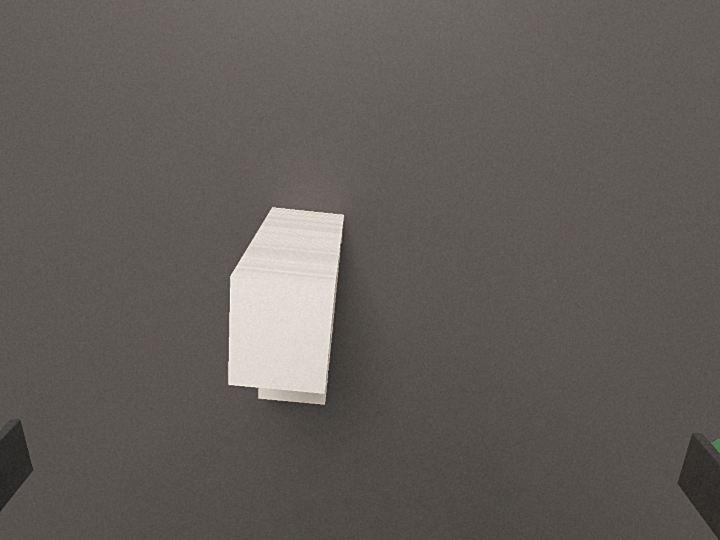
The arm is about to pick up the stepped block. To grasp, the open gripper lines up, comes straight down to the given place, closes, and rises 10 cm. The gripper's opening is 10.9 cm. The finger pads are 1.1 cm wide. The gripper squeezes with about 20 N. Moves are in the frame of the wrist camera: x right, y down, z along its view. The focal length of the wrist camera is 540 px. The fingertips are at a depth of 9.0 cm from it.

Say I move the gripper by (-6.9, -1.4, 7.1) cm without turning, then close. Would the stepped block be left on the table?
Yes.
